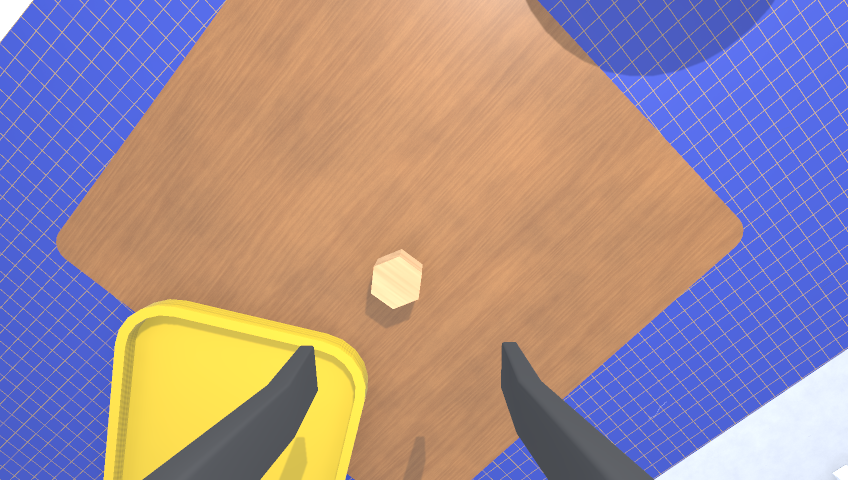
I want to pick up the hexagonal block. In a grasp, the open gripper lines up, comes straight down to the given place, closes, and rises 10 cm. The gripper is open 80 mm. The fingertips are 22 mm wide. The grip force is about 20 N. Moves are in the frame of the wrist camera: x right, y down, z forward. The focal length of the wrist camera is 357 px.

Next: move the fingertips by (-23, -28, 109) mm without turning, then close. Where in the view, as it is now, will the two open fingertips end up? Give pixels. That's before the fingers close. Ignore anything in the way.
(329, 277) and (438, 275)

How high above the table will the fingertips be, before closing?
5 mm

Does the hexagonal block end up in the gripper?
Yes.
